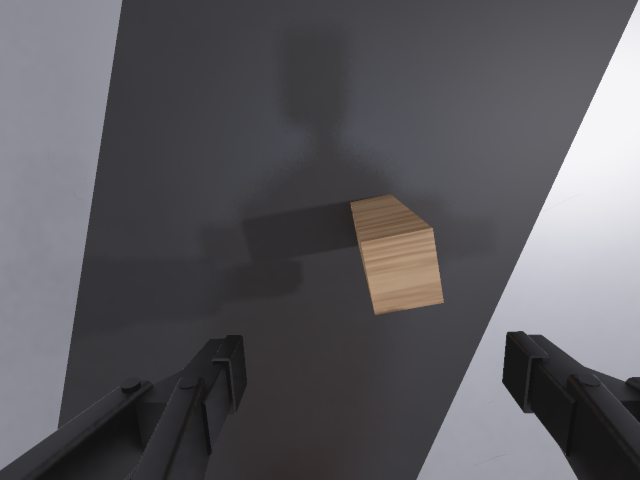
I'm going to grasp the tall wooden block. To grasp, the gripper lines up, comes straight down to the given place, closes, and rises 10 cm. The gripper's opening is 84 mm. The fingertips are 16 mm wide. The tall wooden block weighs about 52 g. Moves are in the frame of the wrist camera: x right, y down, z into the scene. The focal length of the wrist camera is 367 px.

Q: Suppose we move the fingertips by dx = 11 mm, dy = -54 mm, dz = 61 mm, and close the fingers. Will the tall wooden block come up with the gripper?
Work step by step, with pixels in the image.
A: Open fingertips: (292, 211) and (463, 205)
Their height above the table: 60 mm
Way in: clear.
The fingers overlap it by 47 mm from their tips.
Width at the pads: 27 mm
Once gripped, the pads press on it about 5° from head-on.
Weight: about 52 g
Center of mass: (384, 239), 14 mm horizontally from the middle of where it's gripped
The pads can hold that.
Answer: Yes.
